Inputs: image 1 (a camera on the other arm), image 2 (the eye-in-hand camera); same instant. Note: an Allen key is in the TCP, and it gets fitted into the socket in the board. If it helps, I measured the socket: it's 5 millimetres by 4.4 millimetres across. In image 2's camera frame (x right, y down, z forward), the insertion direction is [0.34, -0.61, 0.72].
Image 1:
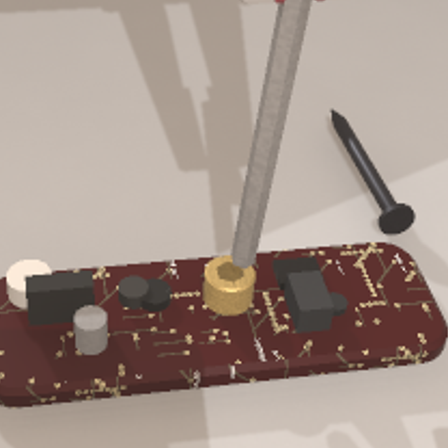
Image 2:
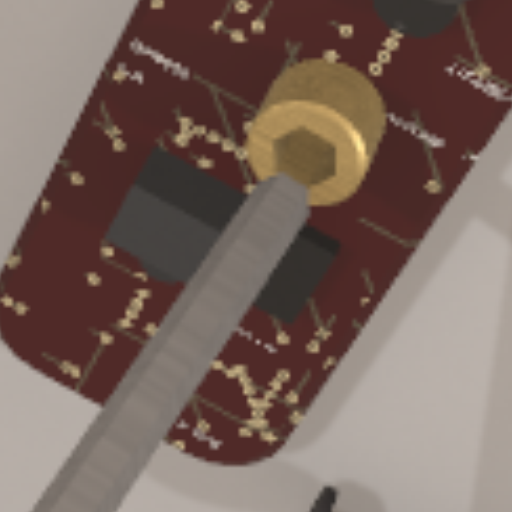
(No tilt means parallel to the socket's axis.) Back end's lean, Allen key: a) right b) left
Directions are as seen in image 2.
b

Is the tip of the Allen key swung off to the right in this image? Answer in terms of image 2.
Yes.

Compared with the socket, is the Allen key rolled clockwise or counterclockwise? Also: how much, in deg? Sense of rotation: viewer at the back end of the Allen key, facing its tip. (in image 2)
0 degrees

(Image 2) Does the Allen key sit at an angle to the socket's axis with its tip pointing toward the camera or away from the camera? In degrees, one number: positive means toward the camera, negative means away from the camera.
2

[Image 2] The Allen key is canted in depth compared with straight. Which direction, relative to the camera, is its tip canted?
Toward the camera

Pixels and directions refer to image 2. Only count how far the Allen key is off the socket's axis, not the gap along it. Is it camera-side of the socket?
No.

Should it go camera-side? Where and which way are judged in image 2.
Yes.
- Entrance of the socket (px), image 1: [230, 271]
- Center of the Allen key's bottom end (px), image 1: [242, 260]
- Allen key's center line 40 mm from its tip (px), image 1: [281, 70]
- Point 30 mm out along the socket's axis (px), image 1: [243, 128]
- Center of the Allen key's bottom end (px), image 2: [285, 196]
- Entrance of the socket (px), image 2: [304, 157]
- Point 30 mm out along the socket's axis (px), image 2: [179, 421]
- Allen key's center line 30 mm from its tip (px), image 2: [111, 455]
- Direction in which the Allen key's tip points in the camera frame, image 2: [0.43, -0.59, 0.68]
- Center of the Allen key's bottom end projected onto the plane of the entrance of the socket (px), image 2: [293, 178]
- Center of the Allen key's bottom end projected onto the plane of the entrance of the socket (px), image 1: [241, 270]

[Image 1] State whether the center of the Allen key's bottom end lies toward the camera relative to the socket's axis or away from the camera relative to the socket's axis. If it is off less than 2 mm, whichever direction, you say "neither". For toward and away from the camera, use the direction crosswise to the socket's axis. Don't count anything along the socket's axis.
neither
